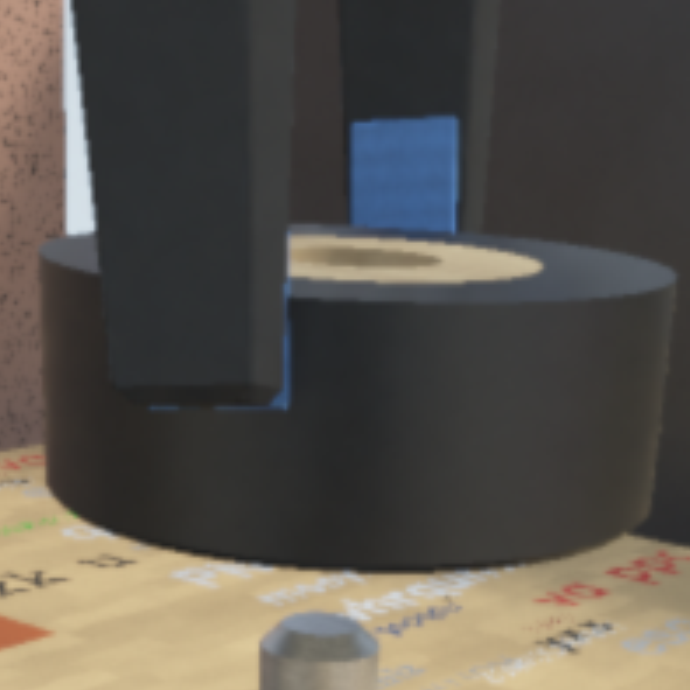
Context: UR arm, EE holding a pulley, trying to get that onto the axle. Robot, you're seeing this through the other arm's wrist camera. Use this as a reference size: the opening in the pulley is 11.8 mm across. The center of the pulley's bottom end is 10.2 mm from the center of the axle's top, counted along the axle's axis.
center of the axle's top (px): (321, 623)
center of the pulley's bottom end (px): (348, 492)
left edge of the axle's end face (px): (281, 621)
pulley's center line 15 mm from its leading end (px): (357, 281)
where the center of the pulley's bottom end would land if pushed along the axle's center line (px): (341, 624)
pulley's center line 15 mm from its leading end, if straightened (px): (358, 280)

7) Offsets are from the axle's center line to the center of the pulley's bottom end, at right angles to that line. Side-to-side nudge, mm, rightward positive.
-1.6 mm

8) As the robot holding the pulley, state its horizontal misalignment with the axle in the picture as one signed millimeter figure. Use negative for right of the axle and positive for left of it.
-1.6 mm

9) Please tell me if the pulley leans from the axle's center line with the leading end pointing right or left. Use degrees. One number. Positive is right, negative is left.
0

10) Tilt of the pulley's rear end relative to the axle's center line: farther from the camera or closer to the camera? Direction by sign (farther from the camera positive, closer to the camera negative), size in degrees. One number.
-1

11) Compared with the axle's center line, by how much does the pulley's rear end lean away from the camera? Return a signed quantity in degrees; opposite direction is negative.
-1
